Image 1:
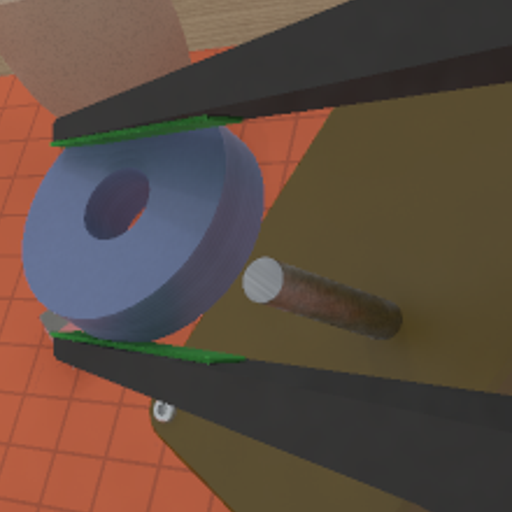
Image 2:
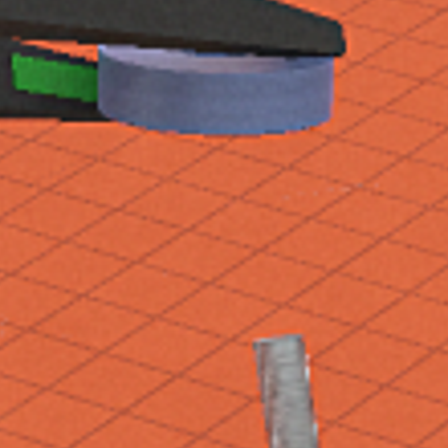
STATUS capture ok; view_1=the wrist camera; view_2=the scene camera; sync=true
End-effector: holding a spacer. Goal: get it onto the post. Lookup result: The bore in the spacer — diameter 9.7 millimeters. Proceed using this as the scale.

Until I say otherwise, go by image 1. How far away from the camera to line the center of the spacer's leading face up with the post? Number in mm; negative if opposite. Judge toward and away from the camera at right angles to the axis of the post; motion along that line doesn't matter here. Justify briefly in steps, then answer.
Image 1: leading end at [156, 233], post at [262, 279]
Image 2: leading end at [214, 112], post at [277, 338]
Let g be the gap along the axis, d the offset away from image 1's camera, and s the offset downward in image 1
s ≈ -1.4 mm
In image 1 it looks 13.5 mm out along the axis: 0.59 g + 0.81 d + 0.01 s = 13.5
In image 2 it looks 29.5 mm out along the axis: 0.99 g + 0.06 d + 0.09 s = 29.5
Solving: g = 30.2 mm, d = -5.3 mm
Final answer: 5.3

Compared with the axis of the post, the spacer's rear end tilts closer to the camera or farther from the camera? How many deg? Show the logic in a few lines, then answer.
Leading end at [156, 233]
10 mm back along its center line: [105, 195]
If it were straight, that would be at [101, 214]
The difference has a component of 4.1 px farther from the camera
At about 6.11 px/mm, that's 4.1 / 6.11 = 0.7 mm
Its rear end leans asin(0.7 / 10) = 4° that way, so its leading end points closer to the camera
Final answer: Farther, 4°

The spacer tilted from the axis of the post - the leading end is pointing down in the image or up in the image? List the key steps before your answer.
Leading end at [156, 233]
10 mm back along its center line: [105, 195]
If it were straight, that would be at [101, 214]
The difference has a component of 18.8 px up in the image
At about 8.52 px/mm, that's 18.8 / 8.52 = 2.2 mm
Its rear end leans asin(2.2 / 10) = 13° that way, so its leading end points down in the image
Final answer: Down
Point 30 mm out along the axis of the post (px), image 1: [123, 233]
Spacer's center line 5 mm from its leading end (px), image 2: [215, 73]
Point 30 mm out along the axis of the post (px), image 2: [243, 107]
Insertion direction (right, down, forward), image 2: [0.14, 0.98, 0.10]
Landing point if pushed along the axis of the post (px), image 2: [249, 345]
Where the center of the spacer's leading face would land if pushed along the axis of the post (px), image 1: [296, 281]

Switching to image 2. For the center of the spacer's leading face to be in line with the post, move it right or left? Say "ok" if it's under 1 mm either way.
Right

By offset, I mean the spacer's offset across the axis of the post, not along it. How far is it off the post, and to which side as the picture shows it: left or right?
3.7 mm to the left

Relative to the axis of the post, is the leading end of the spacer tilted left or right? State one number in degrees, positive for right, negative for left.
-10

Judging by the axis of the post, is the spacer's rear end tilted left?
No
